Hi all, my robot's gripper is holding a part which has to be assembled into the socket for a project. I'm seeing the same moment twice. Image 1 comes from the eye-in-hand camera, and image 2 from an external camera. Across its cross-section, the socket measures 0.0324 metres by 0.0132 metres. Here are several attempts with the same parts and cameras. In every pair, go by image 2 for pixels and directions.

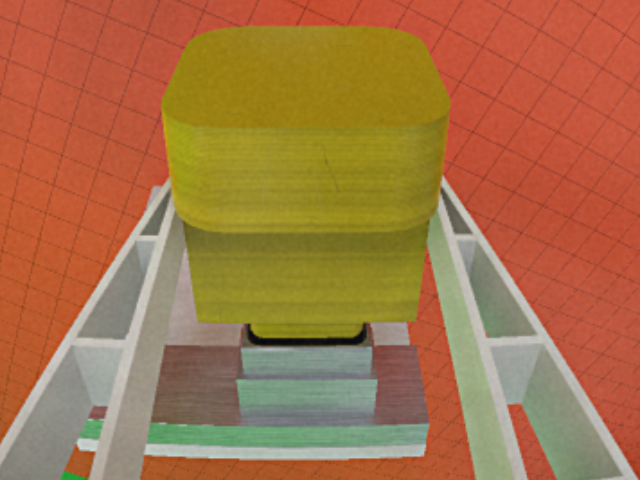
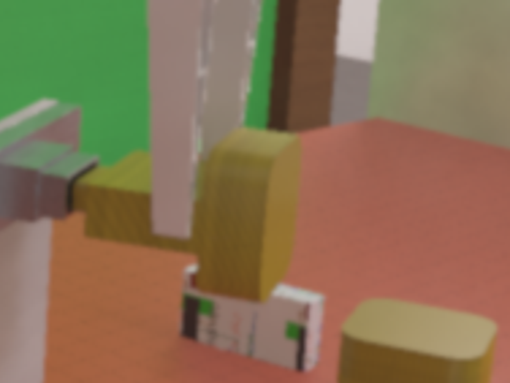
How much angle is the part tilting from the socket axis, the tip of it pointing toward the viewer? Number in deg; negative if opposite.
0

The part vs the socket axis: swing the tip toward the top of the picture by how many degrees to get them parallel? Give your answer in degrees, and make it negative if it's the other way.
0

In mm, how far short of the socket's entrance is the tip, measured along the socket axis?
1.6 mm

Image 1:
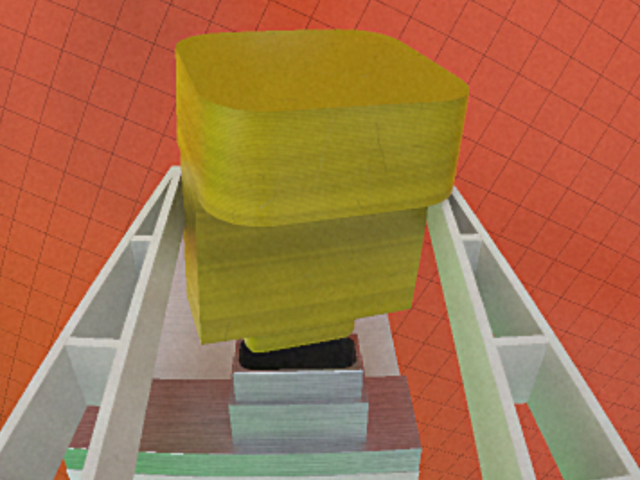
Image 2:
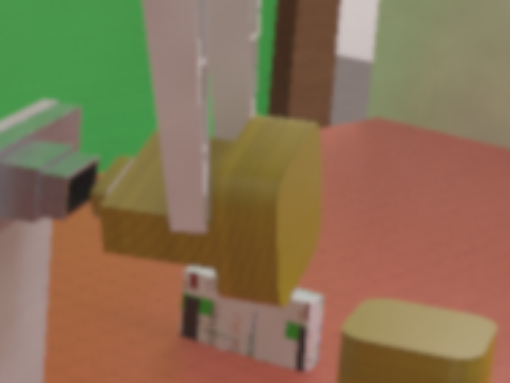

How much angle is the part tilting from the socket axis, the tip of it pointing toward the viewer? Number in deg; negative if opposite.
-4

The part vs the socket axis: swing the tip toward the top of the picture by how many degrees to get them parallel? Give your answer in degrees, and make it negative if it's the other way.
0

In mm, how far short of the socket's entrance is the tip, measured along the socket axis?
9.6 mm

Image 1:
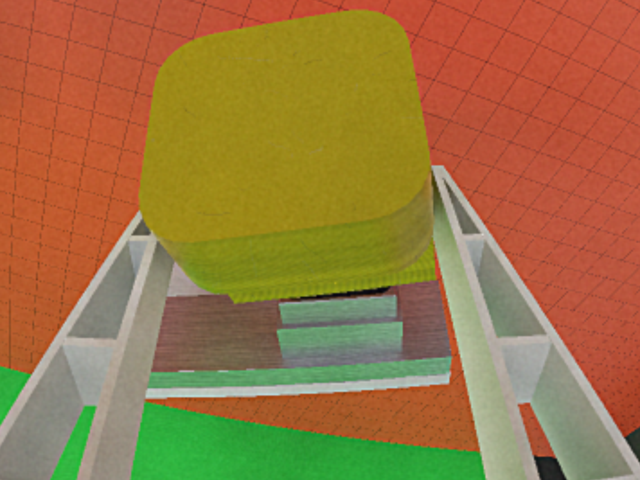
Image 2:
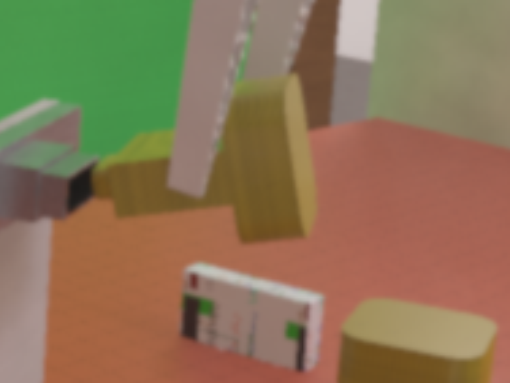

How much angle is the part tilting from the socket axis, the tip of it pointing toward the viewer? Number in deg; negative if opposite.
3

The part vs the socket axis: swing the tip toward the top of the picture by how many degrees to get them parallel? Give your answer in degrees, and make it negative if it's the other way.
15

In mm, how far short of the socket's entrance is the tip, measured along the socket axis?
7.9 mm

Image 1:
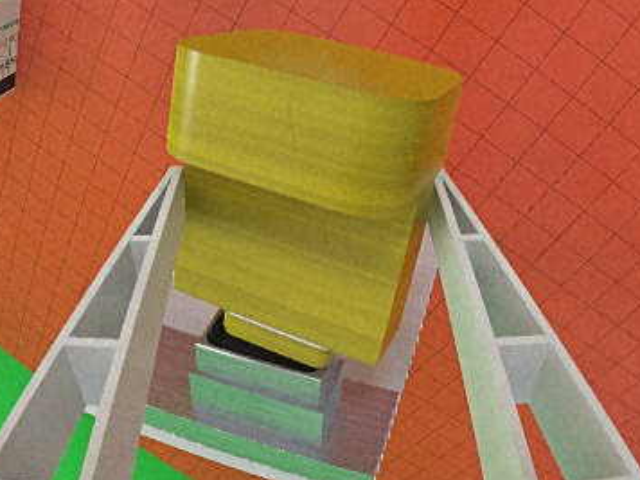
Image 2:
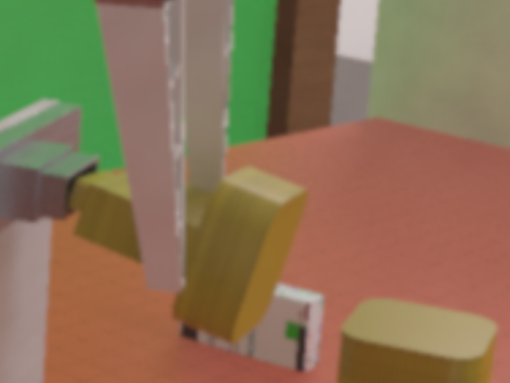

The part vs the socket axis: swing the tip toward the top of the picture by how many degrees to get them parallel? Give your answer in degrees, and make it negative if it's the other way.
-13

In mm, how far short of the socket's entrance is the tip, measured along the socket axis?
2.9 mm
